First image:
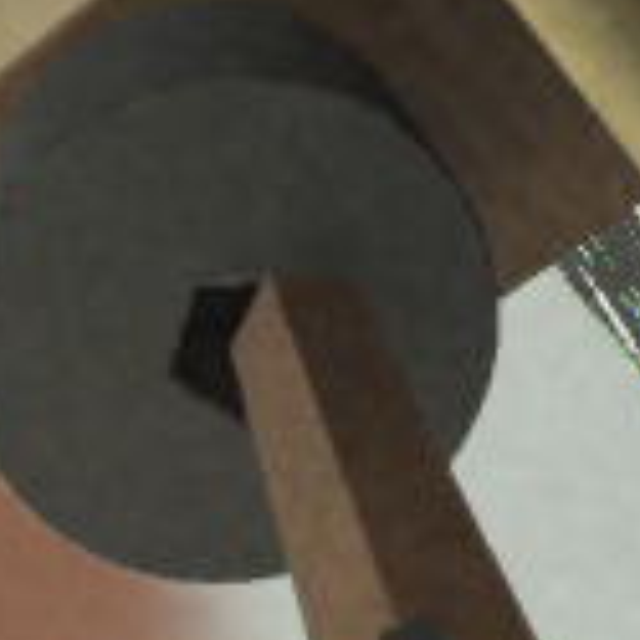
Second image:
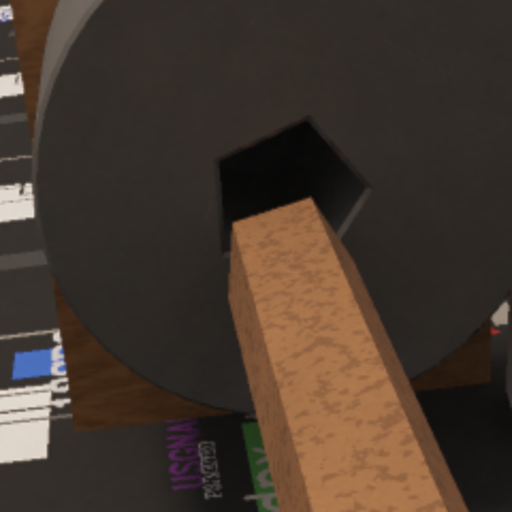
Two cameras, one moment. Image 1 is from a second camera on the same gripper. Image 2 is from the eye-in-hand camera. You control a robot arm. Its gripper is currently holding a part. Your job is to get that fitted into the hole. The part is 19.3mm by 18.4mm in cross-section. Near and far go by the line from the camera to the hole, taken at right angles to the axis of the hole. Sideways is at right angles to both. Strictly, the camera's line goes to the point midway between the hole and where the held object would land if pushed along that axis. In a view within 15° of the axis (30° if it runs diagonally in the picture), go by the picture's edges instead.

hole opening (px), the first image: [247, 348]
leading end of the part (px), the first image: [301, 332]
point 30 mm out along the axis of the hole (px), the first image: [267, 436]
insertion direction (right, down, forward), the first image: [0.02, -0.51, 0.86]
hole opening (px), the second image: [287, 200]
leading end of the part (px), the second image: [285, 260]
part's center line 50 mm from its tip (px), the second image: [337, 411]
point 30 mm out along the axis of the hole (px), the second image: [314, 269]
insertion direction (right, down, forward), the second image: [0.02, -0.51, 0.86]
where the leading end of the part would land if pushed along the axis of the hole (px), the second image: [282, 252]
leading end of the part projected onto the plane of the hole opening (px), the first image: [298, 322]
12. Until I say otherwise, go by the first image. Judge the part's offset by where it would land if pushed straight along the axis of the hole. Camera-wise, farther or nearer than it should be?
Nearer
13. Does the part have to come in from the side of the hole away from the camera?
No
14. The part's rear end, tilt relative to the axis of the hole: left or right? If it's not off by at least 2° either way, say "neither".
neither
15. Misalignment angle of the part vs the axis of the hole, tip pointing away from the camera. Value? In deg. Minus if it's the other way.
+1
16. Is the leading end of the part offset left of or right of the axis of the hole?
right
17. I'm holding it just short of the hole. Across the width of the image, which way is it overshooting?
To the right.
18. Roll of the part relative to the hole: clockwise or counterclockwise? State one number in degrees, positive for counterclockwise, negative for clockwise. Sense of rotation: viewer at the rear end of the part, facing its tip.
-7
